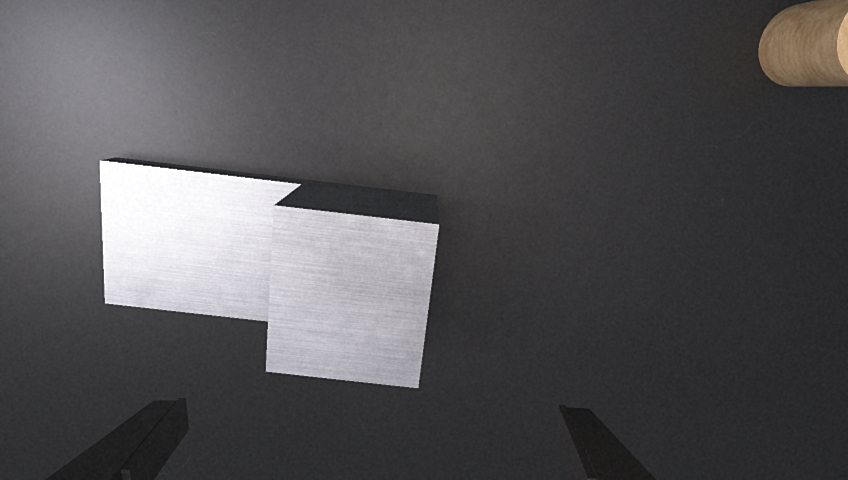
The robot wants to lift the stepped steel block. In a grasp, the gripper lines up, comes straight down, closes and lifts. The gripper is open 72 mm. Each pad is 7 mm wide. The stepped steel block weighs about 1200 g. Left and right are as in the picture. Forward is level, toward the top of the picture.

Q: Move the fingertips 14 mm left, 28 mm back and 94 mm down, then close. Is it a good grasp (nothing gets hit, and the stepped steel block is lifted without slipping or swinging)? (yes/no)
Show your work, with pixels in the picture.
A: Open fingertips: (263, 337) and (457, 340)
Their height above the table: 11 mm
Way in: clear.
The fingers overlap it by 35 mm from their tips.
They meet a corner or a slope.
That's too steep for friction to hold.
Answer: no
